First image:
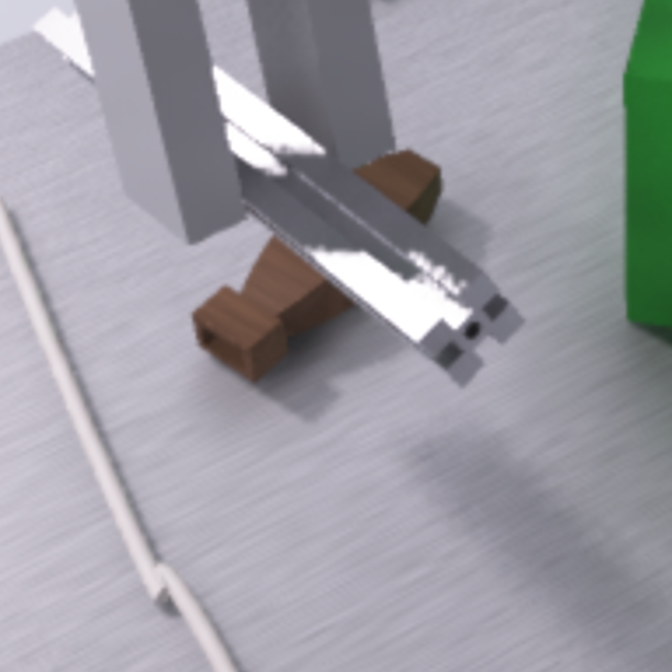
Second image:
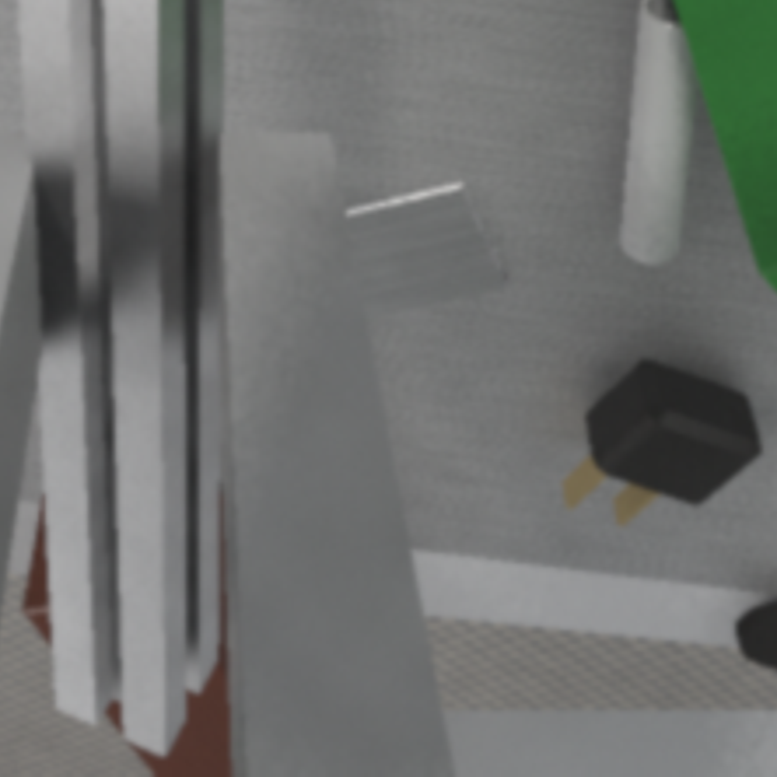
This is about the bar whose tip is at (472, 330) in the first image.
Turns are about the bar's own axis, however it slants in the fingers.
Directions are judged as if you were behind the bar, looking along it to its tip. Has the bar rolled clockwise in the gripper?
yes

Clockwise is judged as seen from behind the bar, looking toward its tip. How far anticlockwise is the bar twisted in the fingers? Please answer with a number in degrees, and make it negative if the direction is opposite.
-25.8

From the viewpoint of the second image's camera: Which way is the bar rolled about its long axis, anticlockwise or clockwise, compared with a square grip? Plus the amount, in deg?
25.8° clockwise
